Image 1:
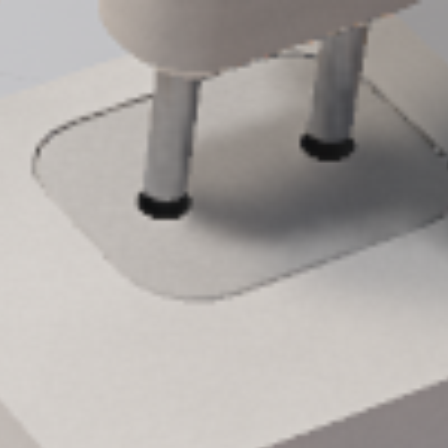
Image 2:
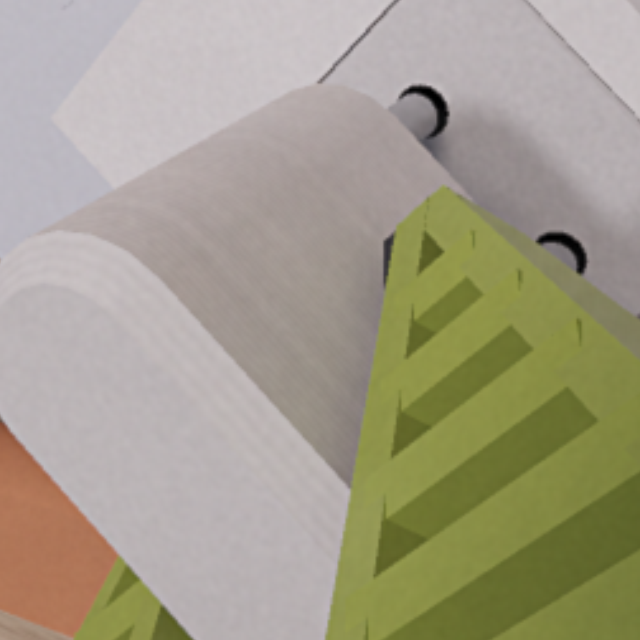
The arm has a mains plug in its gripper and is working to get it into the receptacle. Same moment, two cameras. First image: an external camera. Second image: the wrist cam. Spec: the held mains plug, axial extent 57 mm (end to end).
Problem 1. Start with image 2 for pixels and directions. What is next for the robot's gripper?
It's lined up and straight, so guide it straight in.

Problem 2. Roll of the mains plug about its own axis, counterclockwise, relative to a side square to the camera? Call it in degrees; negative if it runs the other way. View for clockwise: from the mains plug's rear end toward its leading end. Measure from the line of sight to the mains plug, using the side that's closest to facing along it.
-2
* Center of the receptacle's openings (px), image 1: (246, 173)
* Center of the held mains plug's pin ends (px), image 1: (247, 161)
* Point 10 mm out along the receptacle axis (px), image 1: (258, 89)
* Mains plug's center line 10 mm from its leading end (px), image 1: (259, 76)
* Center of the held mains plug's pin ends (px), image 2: (486, 188)
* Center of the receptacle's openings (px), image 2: (490, 184)
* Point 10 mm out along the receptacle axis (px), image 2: (453, 219)
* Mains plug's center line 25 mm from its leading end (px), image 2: (382, 288)
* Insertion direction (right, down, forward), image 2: [0.45, -0.32, 0.84]
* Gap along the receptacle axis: 0.001 m
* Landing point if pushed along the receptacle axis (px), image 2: (490, 183)
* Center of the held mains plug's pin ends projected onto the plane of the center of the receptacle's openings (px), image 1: (245, 172)
